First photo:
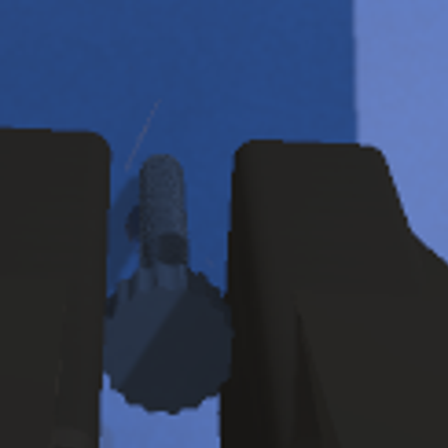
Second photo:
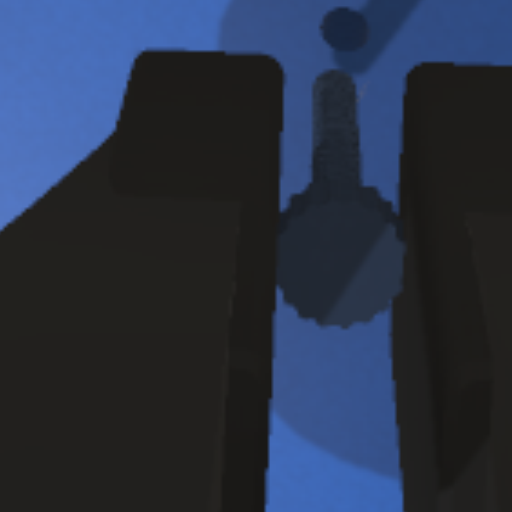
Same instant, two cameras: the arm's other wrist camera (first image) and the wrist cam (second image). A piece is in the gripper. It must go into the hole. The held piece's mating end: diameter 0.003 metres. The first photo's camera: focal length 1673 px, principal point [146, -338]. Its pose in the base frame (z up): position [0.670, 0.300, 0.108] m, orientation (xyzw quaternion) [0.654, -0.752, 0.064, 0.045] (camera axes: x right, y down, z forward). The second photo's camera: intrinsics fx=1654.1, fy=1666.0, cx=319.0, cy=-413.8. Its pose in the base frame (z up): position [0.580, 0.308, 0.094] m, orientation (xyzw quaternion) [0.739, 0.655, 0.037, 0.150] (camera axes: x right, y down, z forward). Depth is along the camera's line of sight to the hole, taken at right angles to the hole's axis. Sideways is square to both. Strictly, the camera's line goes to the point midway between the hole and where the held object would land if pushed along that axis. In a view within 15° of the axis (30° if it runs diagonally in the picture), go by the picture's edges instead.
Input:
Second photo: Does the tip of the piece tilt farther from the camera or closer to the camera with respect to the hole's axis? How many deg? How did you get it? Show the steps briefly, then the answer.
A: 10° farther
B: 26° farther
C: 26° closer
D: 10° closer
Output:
Tip at [333, 89]
20 mm back along its center line: [338, 246]
If it were straight, that would be at [284, 296]
The difference has a component of 56.7 px closer to the camera
At about 15.57 px/mm, that's 56.7 / 15.57 = 3.6 mm
Its back end leans asin(3.6 / 20) = 10° that way, so its tip points farther from the camera
So: A
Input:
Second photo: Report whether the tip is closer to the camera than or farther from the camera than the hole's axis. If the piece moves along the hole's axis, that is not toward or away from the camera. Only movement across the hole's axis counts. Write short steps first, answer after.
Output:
The second photo: tip at [333, 89], hole at [344, 29]
The first photo: tip at [161, 173], hole at [150, 225]
Let g be the gap along the axis, d the offset away from the second photo's camera, and s the offset to the right in the second photo
s ≈ 0.2 mm
In the second photo it looks 3.9 mm out along the axis: 0.52 g + 0.85 d = 3.9
In the first photo it looks -2.5 mm out along the axis: 0.32 g - 0.74 d - 0.6 s = -2.5
Solving: g = 1.3 mm, d = 3.8 mm
So: Farther
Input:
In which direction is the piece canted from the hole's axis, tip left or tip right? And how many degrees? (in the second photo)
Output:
Left, 6°
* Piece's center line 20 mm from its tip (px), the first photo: [166, 332]
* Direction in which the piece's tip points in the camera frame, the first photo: [0.00, -0.12, 0.99]
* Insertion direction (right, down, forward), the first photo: [-0.15, 0.04, 0.99]
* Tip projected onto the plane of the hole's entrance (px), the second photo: [336, 78]
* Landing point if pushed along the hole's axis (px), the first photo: [158, 168]
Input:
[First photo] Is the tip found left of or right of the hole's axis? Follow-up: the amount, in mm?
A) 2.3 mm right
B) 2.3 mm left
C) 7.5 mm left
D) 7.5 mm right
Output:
A
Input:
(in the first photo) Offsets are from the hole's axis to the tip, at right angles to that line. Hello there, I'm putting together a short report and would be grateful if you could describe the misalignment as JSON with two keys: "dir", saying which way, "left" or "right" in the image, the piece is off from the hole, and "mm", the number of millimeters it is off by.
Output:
{"dir": "right", "mm": 2.3}
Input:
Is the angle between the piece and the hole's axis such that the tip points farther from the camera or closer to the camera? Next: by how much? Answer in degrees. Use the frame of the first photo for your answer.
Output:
Closer, 4°
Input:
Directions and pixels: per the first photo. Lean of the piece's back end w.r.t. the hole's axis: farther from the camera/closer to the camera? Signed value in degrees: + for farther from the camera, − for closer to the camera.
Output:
4
